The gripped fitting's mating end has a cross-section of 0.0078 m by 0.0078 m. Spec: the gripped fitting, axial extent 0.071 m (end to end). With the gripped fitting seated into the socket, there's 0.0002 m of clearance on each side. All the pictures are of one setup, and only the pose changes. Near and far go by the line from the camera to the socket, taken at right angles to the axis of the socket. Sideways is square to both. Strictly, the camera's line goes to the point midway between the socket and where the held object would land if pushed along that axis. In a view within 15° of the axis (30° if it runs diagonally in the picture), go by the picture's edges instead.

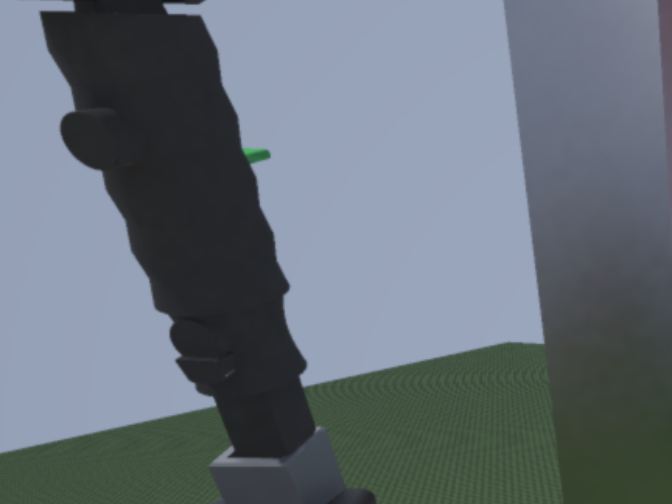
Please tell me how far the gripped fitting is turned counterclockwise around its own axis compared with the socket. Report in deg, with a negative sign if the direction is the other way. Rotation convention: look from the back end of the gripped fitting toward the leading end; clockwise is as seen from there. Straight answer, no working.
-2

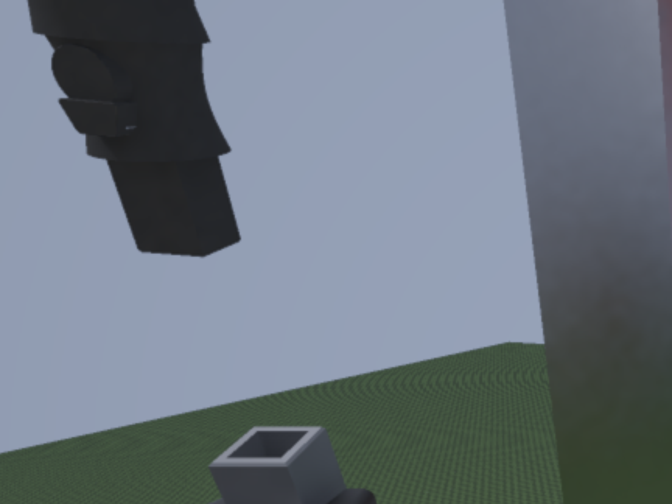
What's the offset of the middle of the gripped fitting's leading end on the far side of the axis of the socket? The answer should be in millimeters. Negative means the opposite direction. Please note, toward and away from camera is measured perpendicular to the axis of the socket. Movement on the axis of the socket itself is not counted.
-2.4
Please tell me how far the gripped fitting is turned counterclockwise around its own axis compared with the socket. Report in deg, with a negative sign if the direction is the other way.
0

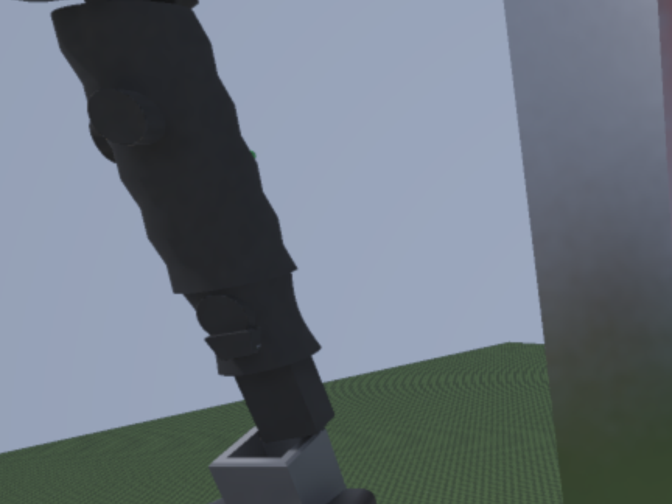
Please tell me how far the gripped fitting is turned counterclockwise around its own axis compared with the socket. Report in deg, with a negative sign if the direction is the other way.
10

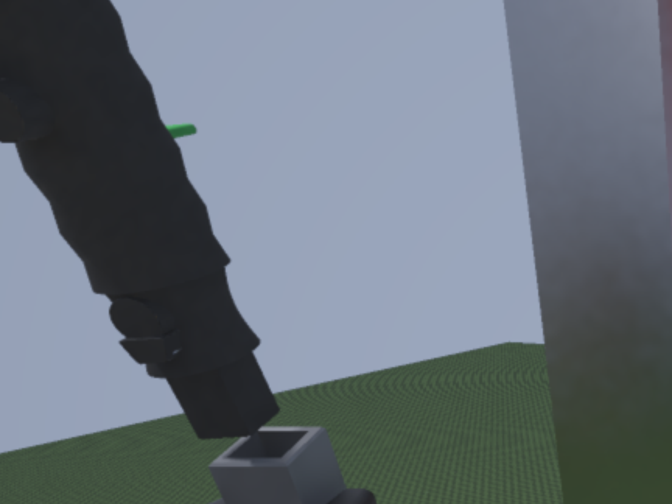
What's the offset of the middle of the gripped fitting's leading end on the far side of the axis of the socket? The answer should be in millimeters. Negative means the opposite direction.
1.9
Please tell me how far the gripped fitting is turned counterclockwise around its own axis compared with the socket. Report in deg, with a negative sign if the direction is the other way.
0

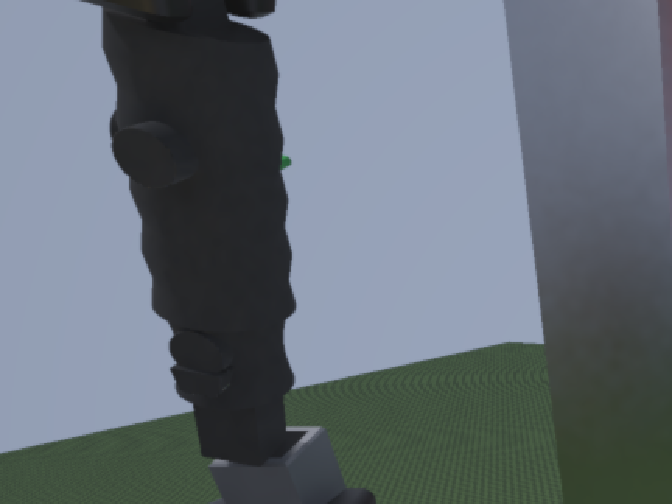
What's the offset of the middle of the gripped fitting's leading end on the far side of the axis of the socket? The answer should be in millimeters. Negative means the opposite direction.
-1.9
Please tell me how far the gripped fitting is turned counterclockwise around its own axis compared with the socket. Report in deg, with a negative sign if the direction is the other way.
3

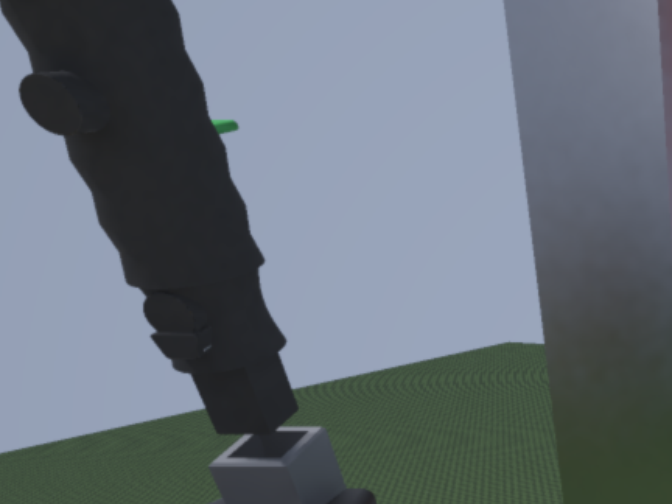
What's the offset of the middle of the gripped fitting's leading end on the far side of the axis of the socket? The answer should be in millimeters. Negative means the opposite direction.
0.0
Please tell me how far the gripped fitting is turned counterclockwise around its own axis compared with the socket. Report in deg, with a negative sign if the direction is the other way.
0

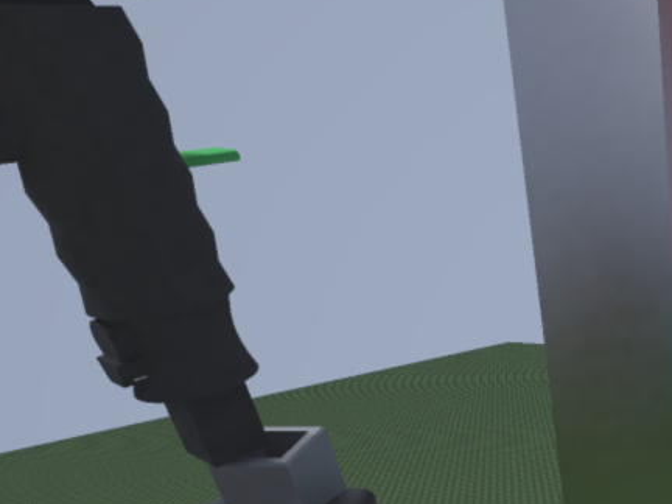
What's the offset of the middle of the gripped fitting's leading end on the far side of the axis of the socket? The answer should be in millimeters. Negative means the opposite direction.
-0.1
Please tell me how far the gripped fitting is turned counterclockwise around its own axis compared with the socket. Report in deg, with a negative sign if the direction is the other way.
-32

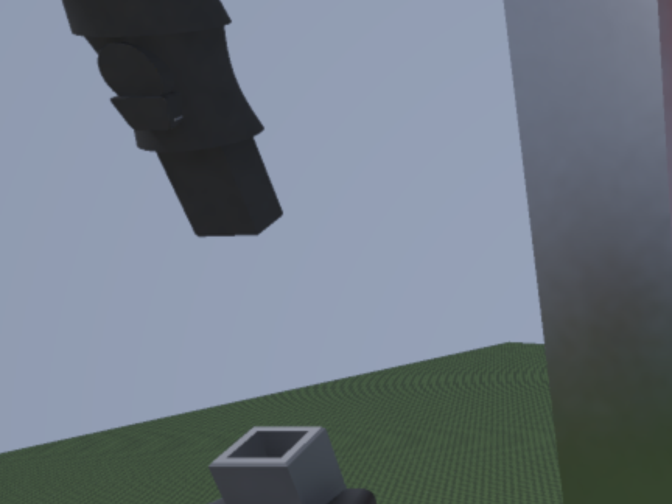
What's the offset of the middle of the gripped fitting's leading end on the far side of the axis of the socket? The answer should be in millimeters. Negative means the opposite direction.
1.2
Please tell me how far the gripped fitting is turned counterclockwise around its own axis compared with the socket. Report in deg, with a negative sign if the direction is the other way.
4
